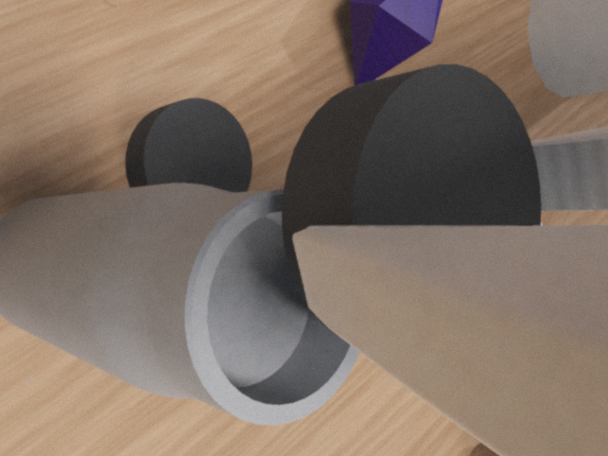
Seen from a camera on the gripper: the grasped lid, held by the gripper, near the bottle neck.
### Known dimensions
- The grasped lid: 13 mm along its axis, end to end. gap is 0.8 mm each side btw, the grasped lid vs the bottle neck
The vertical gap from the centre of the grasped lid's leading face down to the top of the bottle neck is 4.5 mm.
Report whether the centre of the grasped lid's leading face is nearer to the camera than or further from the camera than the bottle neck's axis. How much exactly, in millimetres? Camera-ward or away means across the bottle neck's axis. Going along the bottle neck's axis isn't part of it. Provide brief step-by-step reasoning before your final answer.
Leading end at (381, 214), bottle neck at (288, 307)
Gap along the axis ≈ 4.5 mm
Pushed straight on, it lands at (358, 215)
Its miss has a component of 62.7 px further from the camera
Scale that way ≈ 5.11 px/mm
Offset = 62.7 / 5.11 = 12.3 mm
=> 12.3 mm further
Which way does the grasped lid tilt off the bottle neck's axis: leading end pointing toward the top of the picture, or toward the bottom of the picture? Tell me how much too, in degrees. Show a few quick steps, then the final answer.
Leading end at (381, 214)
10 mm back along its center line: (441, 214)
If it were straight, that would be at (440, 213)
The difference has a component of 0.4 px toward the bottom of the picture
At about 7.63 px/mm, that's 0.4 / 7.63 = 0.1 mm
Its back end leans asin(0.1 / 10) = 1° that way, so its leading end points toward the top of the picture
=> 1 degree up
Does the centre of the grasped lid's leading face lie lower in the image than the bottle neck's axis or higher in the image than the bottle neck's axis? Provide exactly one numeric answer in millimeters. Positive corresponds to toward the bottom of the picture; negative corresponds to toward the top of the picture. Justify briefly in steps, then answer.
Leading end at (381, 214), bottle neck at (288, 307)
Gap along the axis ≈ 4.5 mm
Pushed straight on, it lands at (358, 215)
Its miss has a component of 97.4 px toward the top of the picture
Scale that way ≈ 6.86 px/mm
Offset = 97.4 / 6.86 = 14.2 mm
=> -14.2
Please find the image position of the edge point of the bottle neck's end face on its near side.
(192, 306)
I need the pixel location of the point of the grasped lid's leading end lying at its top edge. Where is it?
(390, 85)
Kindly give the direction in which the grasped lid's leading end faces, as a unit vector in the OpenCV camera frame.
[-0.52, -0.04, 0.86]
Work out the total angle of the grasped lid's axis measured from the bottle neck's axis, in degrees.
1
